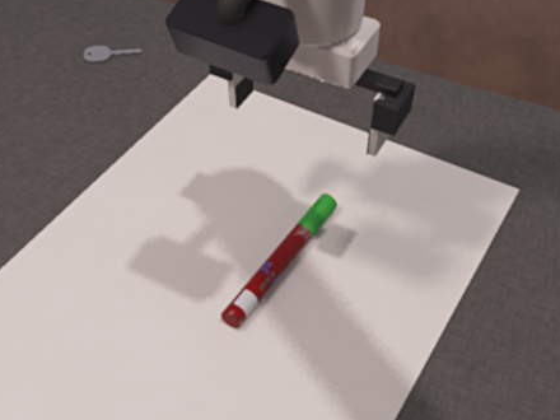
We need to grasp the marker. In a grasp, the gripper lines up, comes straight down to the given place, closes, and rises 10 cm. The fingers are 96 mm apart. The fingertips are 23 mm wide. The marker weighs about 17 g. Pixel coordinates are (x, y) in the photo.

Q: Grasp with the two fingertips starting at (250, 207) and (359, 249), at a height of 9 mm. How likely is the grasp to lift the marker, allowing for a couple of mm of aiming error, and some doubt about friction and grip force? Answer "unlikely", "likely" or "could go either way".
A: could go either way
